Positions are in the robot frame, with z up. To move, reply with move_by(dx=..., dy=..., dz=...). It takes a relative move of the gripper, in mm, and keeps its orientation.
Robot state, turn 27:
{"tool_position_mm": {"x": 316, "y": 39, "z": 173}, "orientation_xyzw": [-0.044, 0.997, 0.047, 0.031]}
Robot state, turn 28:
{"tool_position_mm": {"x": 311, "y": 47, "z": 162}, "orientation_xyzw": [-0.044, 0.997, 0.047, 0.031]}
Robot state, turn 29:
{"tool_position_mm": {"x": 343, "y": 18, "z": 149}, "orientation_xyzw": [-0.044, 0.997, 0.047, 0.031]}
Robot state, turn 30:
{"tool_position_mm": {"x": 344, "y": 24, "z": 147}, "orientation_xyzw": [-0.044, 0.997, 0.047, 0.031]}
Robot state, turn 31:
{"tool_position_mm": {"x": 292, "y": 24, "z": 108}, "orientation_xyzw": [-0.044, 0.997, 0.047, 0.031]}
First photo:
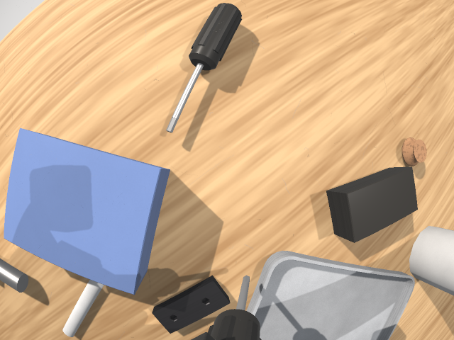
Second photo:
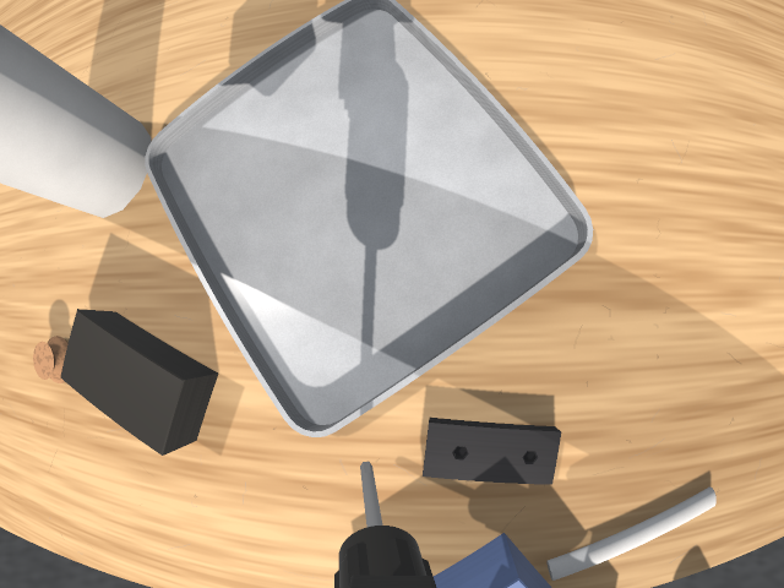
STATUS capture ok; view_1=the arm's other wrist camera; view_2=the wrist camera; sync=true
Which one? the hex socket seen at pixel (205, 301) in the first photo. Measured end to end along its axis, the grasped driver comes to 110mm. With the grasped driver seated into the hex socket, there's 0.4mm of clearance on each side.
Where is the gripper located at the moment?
{"x": 292, "y": 24, "z": 108}
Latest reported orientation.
[-0.044, 0.997, 0.047, 0.031]
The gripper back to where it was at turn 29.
move_by(dx=51, dy=-6, dz=41)
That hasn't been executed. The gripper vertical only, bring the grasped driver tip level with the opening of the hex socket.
move_by(dx=0, dy=0, dz=-12)
